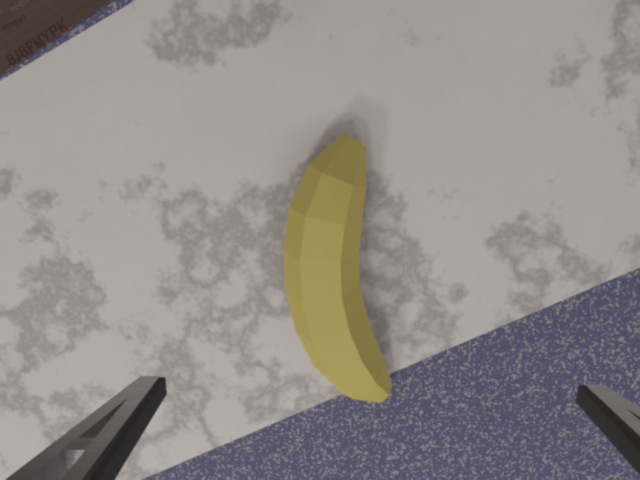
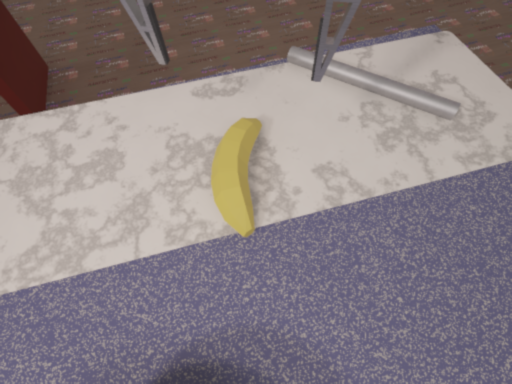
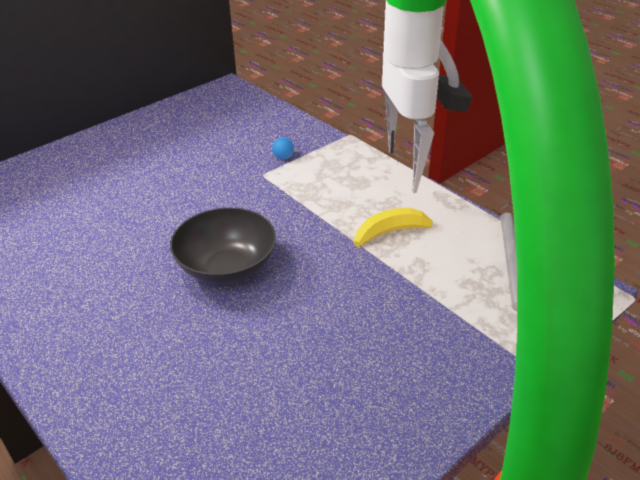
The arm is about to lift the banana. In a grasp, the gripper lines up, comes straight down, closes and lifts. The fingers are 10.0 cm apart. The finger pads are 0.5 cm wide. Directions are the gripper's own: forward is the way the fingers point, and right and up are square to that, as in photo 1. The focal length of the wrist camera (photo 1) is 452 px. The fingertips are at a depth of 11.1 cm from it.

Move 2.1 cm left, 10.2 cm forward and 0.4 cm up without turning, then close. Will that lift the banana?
Yes.

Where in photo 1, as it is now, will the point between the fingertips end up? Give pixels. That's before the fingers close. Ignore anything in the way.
(306, 254)
